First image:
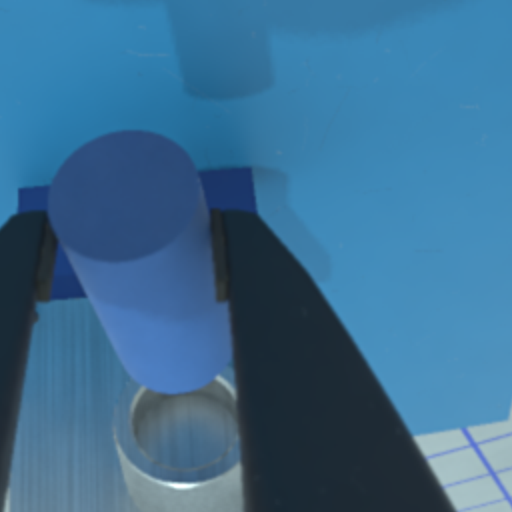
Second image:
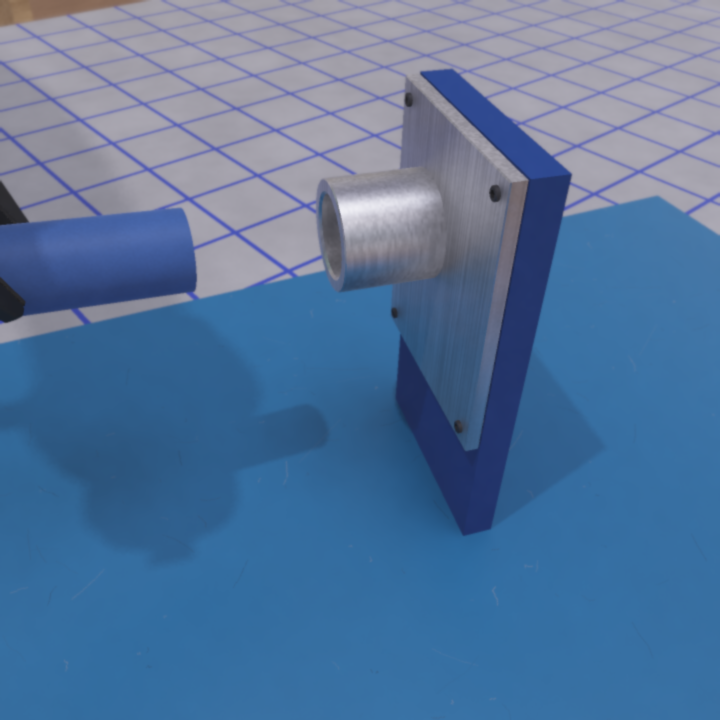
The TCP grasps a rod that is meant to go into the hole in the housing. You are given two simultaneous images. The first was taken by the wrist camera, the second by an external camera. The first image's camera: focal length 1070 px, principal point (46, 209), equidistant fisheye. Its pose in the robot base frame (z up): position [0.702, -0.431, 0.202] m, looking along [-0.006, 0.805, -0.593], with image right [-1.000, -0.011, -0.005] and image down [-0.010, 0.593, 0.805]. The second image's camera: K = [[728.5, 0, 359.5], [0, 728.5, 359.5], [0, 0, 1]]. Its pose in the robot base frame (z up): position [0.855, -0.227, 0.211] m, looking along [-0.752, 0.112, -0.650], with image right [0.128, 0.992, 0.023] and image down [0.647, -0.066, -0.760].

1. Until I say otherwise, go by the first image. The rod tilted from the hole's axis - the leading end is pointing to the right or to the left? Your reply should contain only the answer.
right
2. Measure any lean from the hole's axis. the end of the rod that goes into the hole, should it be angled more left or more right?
left
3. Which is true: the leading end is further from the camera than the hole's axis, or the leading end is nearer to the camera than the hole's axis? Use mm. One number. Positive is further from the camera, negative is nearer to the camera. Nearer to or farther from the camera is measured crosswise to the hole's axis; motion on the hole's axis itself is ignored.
-2
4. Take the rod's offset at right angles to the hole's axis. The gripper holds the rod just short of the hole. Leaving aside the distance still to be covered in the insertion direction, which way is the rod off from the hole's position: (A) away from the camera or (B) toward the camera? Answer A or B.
B
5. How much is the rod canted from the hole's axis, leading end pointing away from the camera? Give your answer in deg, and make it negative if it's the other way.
4
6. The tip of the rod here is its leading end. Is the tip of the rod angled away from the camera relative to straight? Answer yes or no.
yes
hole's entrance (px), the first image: (185, 417)
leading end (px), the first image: (176, 337)
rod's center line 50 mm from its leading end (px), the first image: (127, 205)
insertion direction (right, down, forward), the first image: [0.16, 0.59, 0.79]
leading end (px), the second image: (186, 250)
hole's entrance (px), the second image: (329, 236)
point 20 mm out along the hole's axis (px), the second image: (263, 245)
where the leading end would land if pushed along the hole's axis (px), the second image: (329, 230)
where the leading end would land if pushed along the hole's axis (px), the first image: (185, 425)
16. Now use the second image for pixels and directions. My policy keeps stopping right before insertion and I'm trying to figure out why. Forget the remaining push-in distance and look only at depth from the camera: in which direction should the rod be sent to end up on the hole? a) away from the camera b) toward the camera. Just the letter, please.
a
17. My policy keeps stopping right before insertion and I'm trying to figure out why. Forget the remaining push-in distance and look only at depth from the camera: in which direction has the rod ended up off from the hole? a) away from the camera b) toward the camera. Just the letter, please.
b
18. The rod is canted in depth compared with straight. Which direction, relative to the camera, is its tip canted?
Away from the camera
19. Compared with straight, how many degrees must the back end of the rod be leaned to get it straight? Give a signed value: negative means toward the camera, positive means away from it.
+7°
